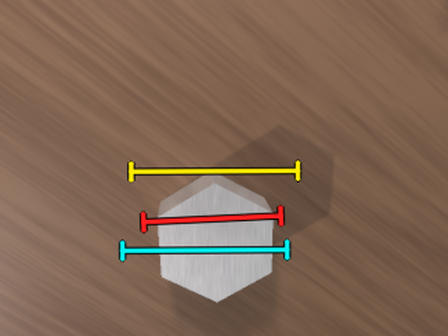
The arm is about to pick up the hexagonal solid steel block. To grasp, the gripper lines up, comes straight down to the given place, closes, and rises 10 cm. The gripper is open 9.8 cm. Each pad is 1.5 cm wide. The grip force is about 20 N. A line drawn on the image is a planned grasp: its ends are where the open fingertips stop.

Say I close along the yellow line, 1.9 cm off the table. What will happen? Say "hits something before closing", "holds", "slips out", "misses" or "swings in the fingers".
slips out
